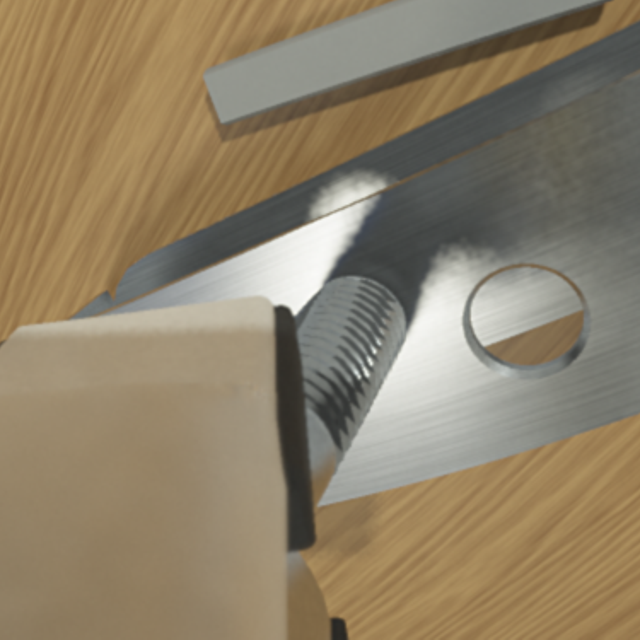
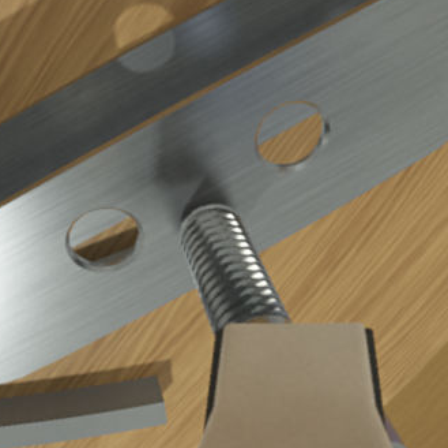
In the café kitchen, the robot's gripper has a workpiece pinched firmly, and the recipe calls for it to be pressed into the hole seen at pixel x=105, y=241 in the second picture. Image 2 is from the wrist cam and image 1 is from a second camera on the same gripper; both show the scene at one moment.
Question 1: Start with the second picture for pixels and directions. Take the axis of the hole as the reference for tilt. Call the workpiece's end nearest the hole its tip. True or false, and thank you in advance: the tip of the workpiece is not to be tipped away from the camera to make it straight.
False

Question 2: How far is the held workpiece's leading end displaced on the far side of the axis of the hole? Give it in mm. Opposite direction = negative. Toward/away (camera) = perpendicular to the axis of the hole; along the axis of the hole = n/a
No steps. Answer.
4.4

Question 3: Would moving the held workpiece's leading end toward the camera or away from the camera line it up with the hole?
Toward

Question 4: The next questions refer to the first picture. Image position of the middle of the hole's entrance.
(526, 323)

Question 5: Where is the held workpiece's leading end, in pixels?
(357, 323)

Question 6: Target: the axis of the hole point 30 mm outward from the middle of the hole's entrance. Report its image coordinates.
(507, 444)

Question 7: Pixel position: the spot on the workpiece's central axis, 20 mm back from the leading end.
(315, 383)

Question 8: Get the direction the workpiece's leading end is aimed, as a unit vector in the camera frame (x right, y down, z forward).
[0.36, -0.21, 0.91]

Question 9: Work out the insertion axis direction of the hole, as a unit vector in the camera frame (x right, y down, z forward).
[0.35, -0.28, 0.89]

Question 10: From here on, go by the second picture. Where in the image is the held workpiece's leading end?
(209, 228)

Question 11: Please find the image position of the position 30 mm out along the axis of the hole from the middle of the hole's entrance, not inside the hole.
(124, 329)

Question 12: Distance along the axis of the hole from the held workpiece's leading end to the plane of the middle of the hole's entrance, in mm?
1.8 mm

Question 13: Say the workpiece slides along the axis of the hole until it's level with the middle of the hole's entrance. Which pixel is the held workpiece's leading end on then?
(207, 224)

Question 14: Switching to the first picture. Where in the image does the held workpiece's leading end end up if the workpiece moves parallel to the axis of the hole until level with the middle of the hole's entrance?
(360, 318)

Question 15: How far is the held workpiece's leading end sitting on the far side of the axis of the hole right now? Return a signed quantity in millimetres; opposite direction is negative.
8.1

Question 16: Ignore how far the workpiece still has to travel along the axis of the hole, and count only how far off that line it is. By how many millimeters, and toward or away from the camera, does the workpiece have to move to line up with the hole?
8.1 mm toward the camera.

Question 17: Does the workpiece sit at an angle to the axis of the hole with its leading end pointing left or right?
Right

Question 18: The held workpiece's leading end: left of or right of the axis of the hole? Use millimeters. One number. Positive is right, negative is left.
-23.8

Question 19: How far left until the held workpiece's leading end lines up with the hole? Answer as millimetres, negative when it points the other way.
-23.8
